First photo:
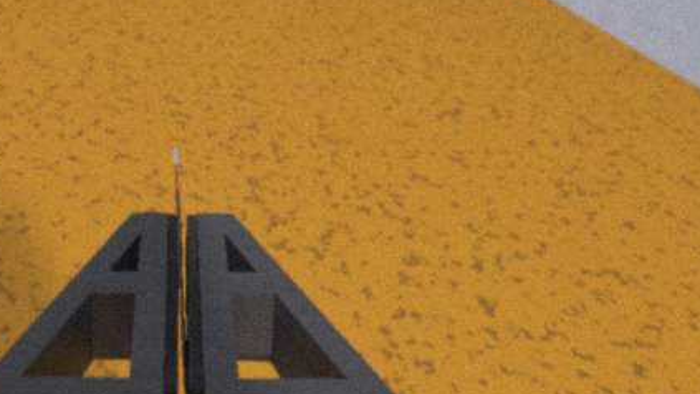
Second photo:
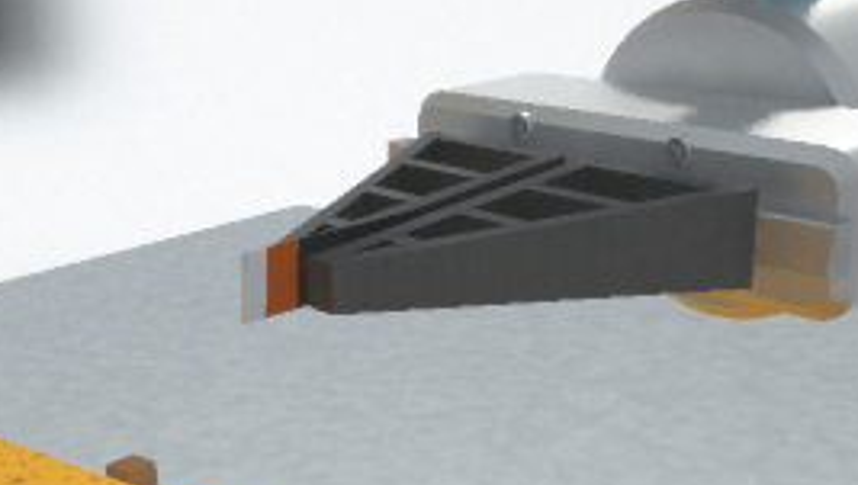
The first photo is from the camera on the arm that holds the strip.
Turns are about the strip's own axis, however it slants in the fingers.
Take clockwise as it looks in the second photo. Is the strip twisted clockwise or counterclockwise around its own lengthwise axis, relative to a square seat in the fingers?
Clockwise

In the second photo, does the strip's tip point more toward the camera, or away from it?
Toward
